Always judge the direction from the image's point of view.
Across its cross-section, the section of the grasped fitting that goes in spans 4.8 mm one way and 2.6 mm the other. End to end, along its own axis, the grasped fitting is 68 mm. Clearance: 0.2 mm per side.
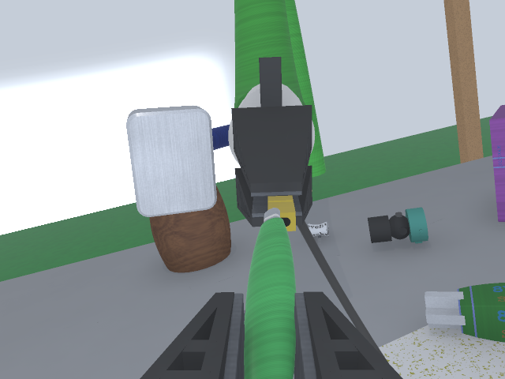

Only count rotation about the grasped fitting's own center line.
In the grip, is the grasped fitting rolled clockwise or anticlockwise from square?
anticlockwise
